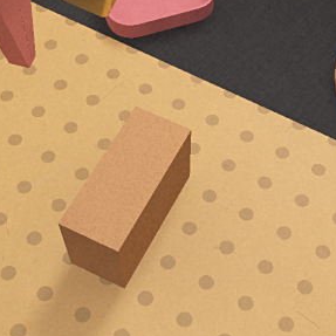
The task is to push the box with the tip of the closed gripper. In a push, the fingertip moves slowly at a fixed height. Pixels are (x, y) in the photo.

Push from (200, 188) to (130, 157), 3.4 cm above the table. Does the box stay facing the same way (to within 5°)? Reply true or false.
false
